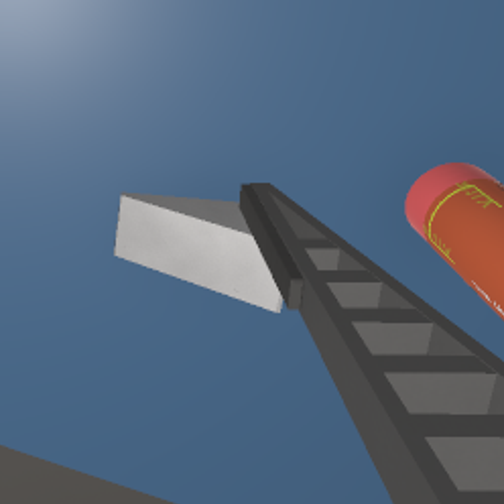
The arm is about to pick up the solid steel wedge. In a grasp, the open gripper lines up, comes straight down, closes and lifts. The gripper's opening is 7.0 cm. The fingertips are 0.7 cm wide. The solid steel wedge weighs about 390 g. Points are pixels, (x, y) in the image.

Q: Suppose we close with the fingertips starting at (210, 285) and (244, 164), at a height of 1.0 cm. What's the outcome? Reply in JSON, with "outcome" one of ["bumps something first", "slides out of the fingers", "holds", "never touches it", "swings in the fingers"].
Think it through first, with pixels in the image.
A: Way in: clear.
The fingers overlap it by 1.6 cm from their tips.
Width at the pads: 3.6 cm
Once gripped, the pads press on it about 5° from head-on.
Weight: about 390 g
Center of mass: (216, 244), 0.3 cm horizontally from the middle of where it's gripped
The pads can hold that.
Answer: {"outcome": "holds"}
